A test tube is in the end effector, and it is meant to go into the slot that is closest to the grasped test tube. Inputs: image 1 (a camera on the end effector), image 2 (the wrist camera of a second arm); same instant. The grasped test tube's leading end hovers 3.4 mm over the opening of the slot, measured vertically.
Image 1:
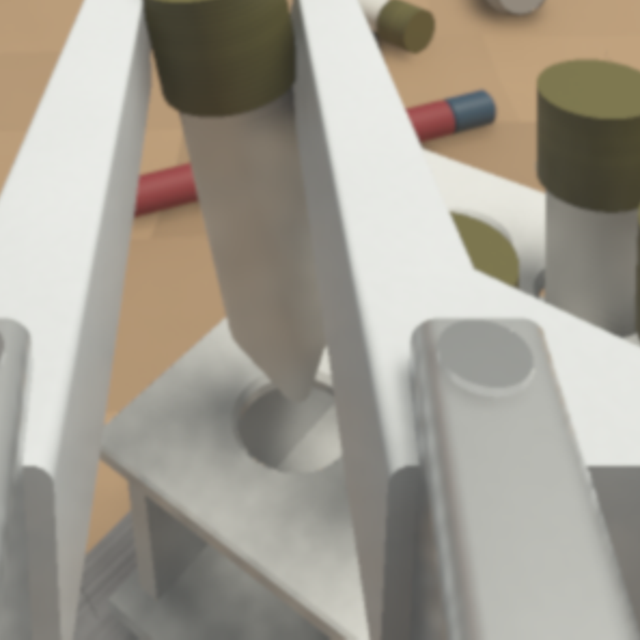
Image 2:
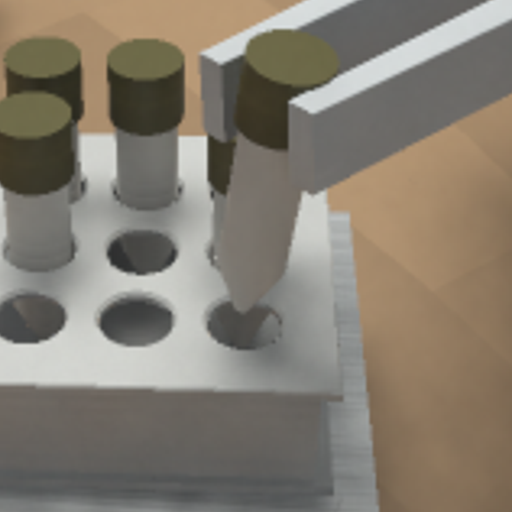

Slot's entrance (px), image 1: (295, 417)
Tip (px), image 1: (297, 391)
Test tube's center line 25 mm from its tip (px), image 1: (260, 214)
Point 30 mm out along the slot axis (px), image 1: (281, 194)
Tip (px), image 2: (242, 306)
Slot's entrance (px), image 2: (244, 320)
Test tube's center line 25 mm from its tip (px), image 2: (262, 203)
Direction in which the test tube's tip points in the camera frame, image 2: [-0.10, 0.74, 0.66]
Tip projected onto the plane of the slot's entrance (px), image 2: (241, 320)
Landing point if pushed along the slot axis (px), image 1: (299, 415)
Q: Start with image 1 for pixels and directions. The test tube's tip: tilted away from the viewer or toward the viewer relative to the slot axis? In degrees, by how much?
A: Away, 2.5°
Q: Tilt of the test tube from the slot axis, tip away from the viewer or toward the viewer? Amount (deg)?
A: Away, 2.5°
